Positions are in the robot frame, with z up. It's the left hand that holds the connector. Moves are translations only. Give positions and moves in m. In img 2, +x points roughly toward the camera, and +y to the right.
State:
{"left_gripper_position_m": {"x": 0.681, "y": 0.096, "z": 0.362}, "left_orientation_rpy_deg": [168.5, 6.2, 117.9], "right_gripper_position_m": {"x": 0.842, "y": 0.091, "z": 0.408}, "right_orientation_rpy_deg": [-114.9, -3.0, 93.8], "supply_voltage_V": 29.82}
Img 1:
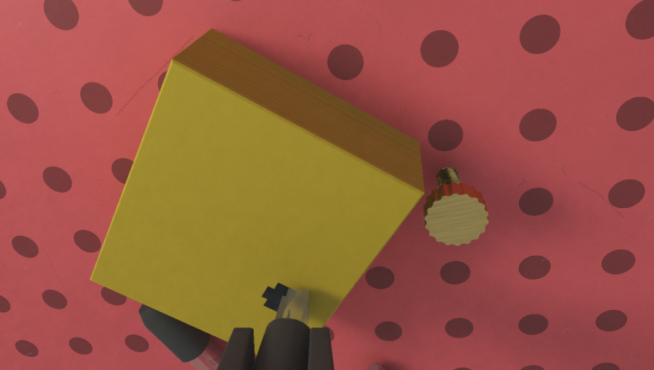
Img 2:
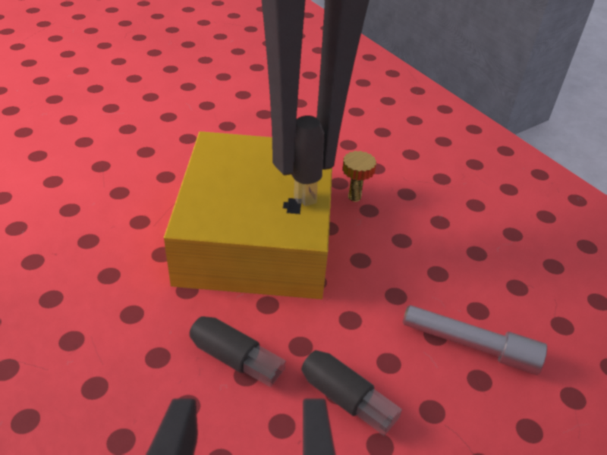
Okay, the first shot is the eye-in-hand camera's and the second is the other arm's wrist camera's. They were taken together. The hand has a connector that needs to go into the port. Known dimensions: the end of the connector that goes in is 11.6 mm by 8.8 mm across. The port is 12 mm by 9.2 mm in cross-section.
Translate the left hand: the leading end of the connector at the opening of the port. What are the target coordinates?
{"x": 0.685, "y": 0.090, "z": 0.360}
